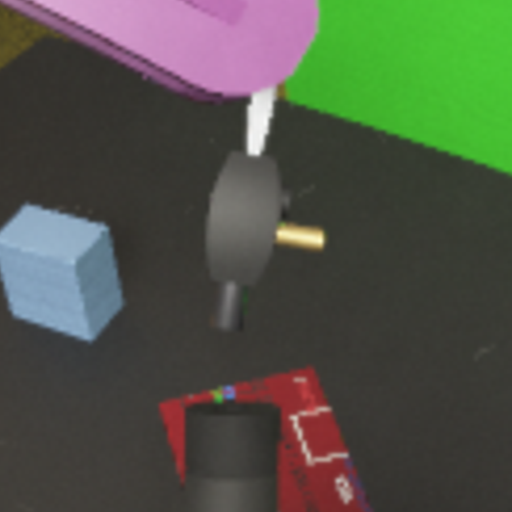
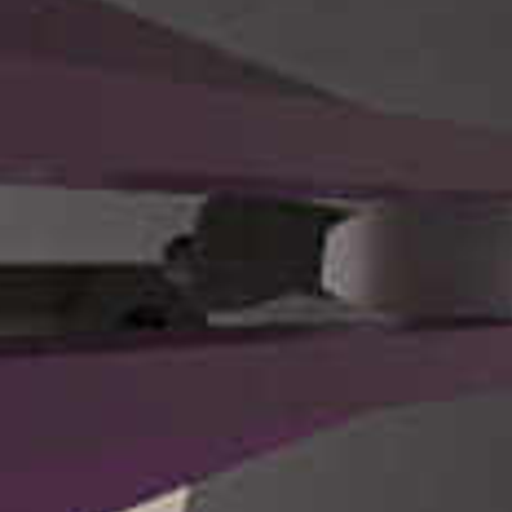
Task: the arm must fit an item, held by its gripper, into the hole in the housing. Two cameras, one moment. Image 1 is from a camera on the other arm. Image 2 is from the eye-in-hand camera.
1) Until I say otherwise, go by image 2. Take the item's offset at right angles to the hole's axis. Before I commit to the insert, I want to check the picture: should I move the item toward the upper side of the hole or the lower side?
Move it toward the lower side in the picture.
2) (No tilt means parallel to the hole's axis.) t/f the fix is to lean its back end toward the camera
true
